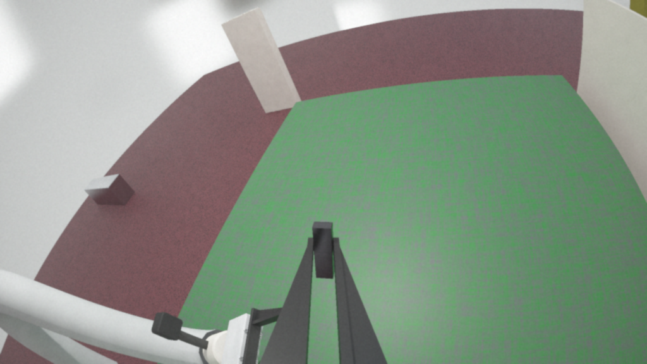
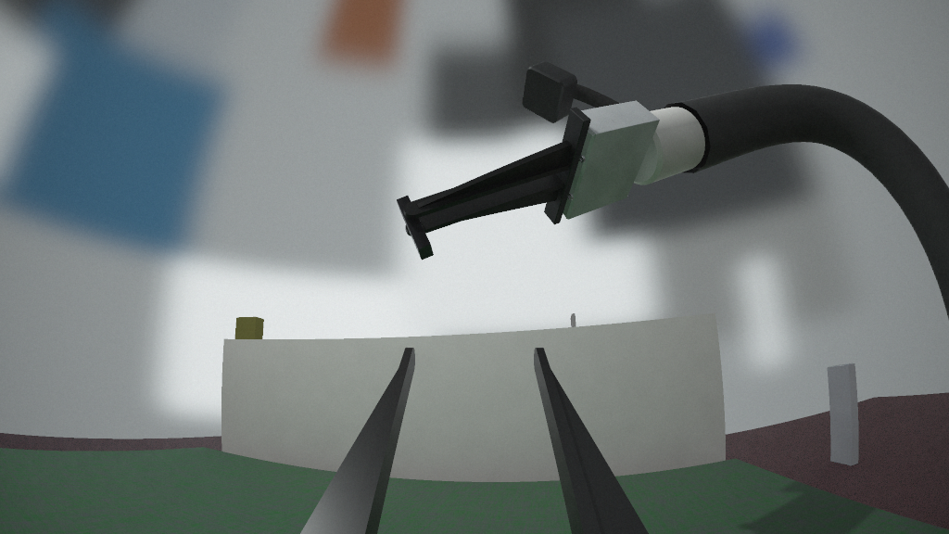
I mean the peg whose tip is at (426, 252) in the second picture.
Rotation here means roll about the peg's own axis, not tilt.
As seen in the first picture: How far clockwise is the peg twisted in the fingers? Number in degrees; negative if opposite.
8.6
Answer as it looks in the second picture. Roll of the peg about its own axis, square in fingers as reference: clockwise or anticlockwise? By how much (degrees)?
anticlockwise, 8.6 deg
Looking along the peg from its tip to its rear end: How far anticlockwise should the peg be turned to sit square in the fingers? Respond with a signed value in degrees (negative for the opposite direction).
-8.6
